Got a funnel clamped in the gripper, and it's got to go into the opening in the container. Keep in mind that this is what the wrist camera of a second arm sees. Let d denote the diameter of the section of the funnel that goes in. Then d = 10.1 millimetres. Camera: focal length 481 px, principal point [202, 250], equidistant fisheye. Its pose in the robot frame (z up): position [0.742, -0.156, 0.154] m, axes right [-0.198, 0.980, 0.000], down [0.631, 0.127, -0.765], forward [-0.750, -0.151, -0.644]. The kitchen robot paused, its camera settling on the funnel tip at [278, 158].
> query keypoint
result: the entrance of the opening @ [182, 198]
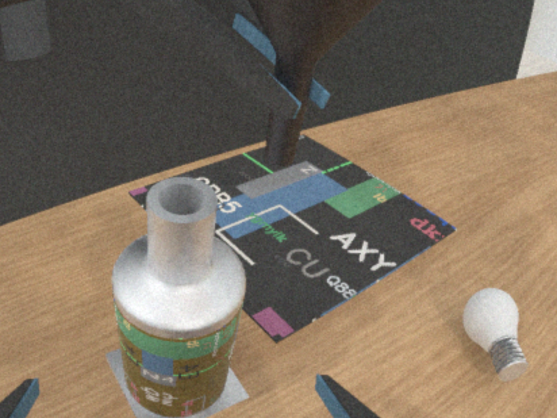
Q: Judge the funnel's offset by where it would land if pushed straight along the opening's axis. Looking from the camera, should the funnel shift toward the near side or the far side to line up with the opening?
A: Near side
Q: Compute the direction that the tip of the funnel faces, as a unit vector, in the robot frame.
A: [-0.05, -0.07, -1.00]
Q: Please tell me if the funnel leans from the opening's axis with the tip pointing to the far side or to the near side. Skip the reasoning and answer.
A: Near side
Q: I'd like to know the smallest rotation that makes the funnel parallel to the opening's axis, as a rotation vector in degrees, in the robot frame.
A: [-1, 3, 0]
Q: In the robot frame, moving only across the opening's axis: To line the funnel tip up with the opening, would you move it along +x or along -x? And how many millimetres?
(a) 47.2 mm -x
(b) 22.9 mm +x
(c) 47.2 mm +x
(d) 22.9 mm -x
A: b
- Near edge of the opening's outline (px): [178, 214]
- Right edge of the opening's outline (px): [206, 201]
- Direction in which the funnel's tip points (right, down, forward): [-0.06, 0.72, 0.69]
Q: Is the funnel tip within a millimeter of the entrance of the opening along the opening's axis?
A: Yes
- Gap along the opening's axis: 0.9 mm
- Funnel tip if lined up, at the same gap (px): [182, 196]
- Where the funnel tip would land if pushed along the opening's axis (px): [278, 160]
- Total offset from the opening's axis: 31.4 mm
